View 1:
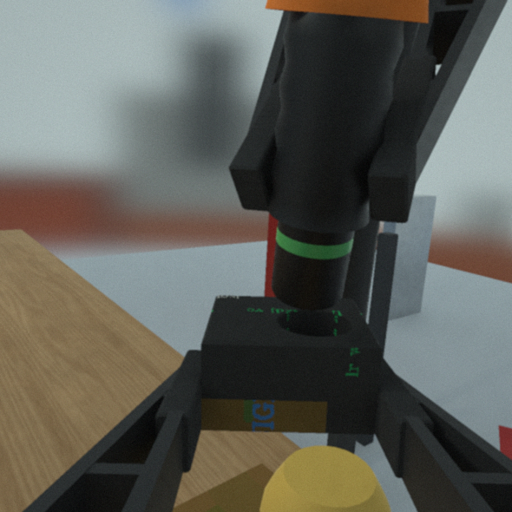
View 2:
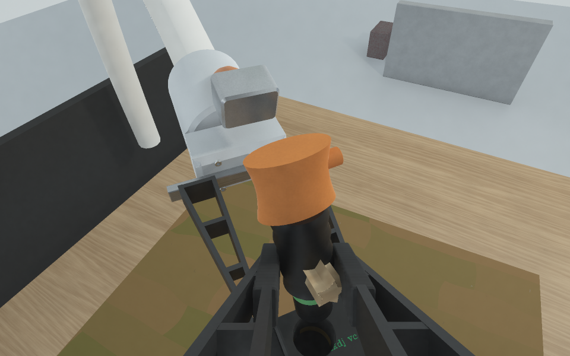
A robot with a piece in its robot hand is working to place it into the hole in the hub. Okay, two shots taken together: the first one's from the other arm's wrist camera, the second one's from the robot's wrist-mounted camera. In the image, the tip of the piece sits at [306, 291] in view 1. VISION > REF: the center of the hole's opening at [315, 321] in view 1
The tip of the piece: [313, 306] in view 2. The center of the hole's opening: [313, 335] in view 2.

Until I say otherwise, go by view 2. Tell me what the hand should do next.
Tilt the piece's rear end 10 deg right and 9 deg towards the camera, pivoting on its tip. Shift the piece 2 mm right and 8 mm towards the camera. Then push it straight in.
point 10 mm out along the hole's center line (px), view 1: [317, 282]
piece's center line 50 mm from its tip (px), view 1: [341, 47]
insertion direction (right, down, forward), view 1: [-0.02, 0.97, 0.23]
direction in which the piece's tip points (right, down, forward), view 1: [-0.08, 0.89, 0.45]
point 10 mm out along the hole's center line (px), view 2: [315, 326]
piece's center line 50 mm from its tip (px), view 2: [299, 217]
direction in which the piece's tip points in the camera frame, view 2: [0.15, 0.82, 0.55]
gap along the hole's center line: 10 mm
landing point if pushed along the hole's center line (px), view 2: [312, 315]
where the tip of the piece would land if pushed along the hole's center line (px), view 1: [304, 333]
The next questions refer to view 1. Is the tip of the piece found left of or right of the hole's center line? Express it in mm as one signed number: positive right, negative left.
-2
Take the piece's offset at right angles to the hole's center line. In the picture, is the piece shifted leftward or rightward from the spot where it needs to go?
It's shifted leftward.
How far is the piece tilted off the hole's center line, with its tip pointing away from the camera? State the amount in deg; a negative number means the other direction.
+13
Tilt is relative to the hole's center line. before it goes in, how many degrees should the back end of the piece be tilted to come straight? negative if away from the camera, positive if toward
-13°
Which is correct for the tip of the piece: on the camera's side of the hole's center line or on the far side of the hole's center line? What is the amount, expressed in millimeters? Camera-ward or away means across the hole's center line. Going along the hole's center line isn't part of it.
camera's side, 8 mm
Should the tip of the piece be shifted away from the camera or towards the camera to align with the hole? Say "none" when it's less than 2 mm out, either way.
away
